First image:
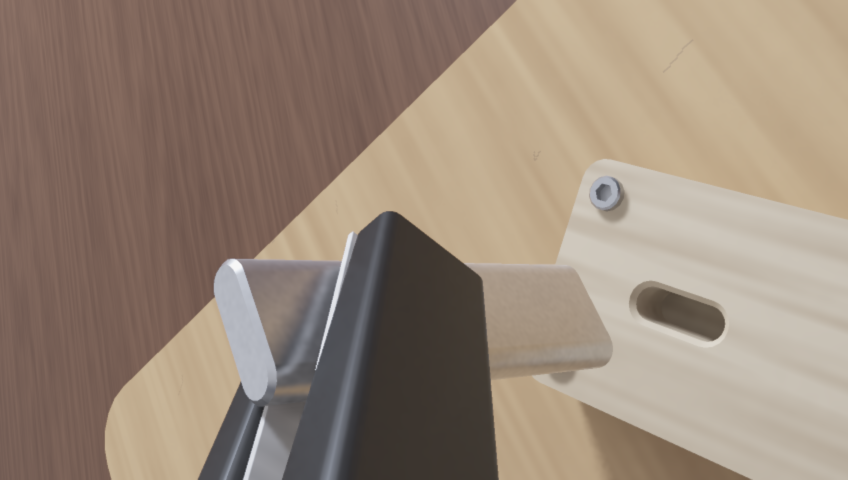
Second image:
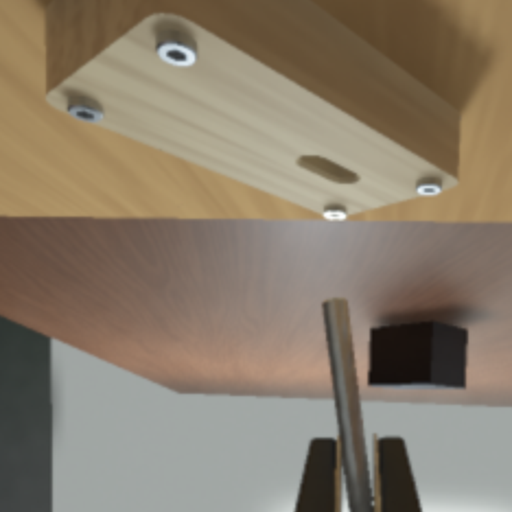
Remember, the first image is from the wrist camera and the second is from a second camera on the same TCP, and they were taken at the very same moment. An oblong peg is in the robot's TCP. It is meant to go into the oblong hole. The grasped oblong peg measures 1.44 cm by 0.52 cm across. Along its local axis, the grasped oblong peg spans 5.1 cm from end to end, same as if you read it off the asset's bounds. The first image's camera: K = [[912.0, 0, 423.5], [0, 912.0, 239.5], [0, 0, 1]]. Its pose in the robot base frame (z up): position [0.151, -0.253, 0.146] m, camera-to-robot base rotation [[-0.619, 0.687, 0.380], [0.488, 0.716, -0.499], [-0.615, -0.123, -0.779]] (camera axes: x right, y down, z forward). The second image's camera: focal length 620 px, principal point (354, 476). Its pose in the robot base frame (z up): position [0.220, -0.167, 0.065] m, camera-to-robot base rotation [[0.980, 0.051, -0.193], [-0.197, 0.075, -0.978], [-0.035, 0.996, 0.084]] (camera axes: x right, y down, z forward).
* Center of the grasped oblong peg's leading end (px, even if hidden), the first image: (582, 315)
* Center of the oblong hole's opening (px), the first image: (677, 313)
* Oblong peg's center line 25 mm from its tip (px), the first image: (445, 321)
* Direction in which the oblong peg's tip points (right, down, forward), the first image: [0.72, 0.03, 0.69]
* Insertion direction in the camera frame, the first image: [0.62, 0.12, 0.78]
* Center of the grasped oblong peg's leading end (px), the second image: (335, 304)
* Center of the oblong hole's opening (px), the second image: (328, 170)
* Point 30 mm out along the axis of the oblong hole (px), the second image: (324, 318)
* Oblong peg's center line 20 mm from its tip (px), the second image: (347, 400)
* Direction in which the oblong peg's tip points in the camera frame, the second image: [-0.13, -0.99, -0.08]
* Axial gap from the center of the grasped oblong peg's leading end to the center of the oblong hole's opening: 27.2 mm
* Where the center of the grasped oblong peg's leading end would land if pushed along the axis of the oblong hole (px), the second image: (339, 168)
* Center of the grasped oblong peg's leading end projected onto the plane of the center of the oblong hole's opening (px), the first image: (668, 326)
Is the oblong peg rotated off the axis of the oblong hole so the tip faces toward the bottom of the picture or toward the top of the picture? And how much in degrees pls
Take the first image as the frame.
5.8 degrees up
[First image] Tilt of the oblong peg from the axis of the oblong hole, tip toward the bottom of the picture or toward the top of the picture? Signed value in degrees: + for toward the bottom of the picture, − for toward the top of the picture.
-5.8
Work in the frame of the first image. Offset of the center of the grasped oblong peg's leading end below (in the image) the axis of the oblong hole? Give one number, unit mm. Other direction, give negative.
2.1
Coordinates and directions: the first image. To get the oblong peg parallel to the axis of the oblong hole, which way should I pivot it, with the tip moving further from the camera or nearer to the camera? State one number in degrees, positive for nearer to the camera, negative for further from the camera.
-7.4
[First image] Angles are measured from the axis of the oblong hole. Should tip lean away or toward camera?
away
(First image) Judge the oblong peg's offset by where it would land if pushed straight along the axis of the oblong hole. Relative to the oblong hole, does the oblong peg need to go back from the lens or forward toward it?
Forward toward the lens, 1.2 mm.
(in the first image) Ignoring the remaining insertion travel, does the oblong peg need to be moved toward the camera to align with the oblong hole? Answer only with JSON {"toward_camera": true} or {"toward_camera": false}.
{"toward_camera": true}
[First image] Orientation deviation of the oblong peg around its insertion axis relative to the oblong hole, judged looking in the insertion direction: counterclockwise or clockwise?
clockwise
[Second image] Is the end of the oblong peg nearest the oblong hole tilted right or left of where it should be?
left
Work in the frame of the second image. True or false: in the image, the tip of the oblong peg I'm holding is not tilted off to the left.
False
